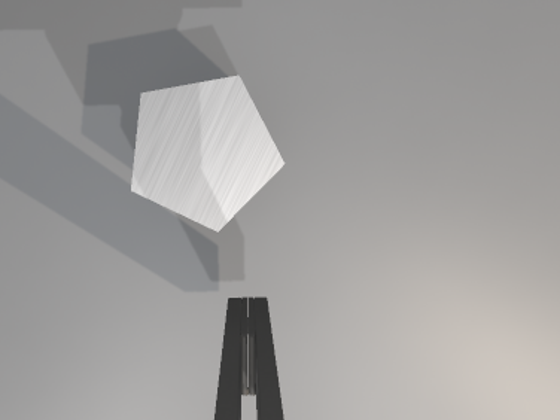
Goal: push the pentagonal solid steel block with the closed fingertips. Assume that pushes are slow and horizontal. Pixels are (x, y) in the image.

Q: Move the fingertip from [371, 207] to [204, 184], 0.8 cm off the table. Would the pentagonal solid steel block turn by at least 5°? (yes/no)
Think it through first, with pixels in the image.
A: In the image, it goes mostly left.
The center of mass is at [206, 151].
The push's line passes below the center of mass.
Pushing left, below the center of mass, turns it clockwise.
Answer: yes
